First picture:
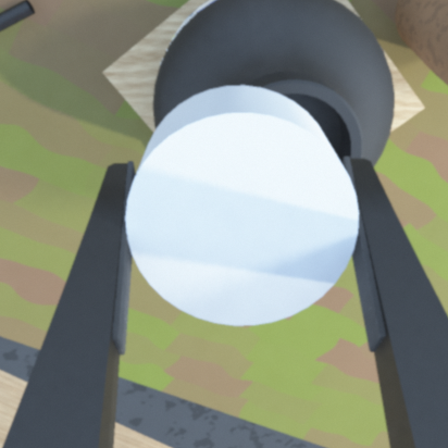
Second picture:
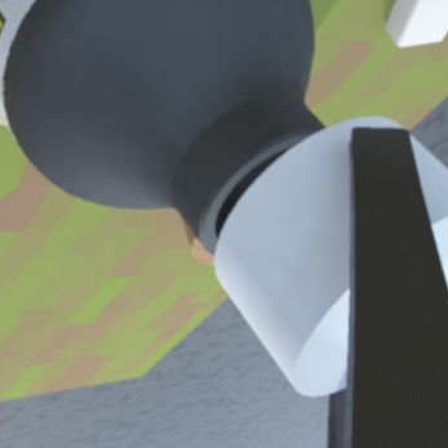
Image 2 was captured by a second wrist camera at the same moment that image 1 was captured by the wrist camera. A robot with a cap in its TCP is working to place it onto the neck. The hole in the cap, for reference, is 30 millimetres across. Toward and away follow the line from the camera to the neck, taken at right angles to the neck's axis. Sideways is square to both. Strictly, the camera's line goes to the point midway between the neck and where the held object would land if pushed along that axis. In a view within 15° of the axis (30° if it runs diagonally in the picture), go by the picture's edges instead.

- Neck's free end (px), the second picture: [276, 199]
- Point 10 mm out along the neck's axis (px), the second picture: [310, 240]

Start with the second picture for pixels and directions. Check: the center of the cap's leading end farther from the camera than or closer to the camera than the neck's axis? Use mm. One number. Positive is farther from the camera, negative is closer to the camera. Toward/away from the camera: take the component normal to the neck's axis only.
-11

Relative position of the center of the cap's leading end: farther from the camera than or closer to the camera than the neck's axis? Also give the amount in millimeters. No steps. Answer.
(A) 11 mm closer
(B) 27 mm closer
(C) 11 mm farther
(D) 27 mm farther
A
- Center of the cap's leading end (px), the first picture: [237, 178]
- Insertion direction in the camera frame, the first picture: [0.02, -0.28, 0.96]

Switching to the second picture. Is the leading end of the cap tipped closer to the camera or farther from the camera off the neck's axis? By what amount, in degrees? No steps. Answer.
1° farther
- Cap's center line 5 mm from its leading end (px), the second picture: [337, 234]
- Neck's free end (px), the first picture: [291, 151]
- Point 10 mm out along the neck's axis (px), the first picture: [299, 168]
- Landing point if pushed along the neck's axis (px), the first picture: [234, 157]
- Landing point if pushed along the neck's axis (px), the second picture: [271, 157]
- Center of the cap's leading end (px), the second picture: [317, 211]

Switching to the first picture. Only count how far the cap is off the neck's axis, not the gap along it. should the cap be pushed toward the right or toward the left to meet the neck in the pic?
toward the right

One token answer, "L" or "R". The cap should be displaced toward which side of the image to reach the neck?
R
